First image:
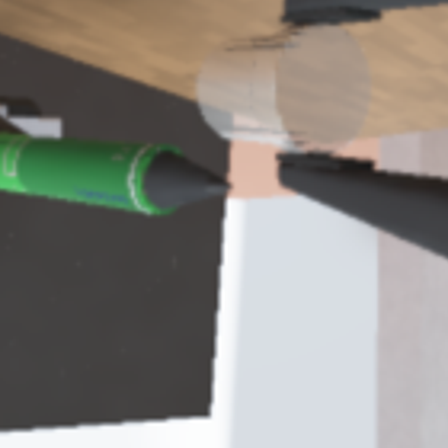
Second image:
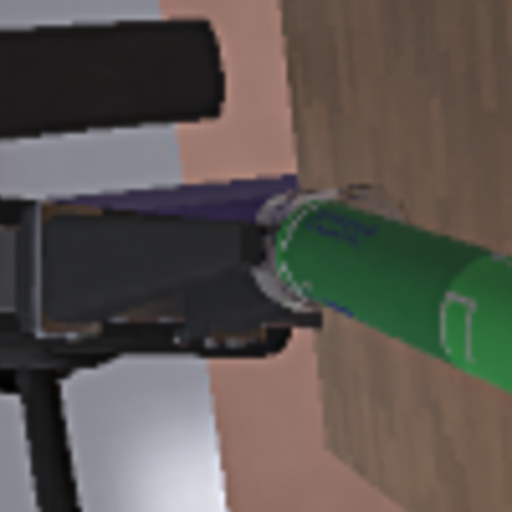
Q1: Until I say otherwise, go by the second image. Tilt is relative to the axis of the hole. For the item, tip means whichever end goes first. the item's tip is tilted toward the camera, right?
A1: no
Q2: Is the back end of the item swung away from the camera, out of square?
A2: No
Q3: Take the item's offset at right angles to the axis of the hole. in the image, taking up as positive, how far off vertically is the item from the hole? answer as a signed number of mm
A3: +5.4 mm
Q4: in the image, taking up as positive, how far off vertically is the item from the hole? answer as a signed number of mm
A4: +5.4 mm
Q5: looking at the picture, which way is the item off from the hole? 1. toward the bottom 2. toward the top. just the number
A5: 2
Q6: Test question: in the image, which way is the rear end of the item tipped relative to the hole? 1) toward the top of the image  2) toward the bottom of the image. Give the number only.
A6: 2
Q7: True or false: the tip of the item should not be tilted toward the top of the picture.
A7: True
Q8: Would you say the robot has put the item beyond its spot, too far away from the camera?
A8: No
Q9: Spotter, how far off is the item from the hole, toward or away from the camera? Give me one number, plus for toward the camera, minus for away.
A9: +22.1 mm
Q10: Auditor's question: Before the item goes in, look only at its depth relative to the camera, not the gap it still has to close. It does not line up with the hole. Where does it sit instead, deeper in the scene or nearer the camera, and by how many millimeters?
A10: Nearer the camera, 22.1 mm
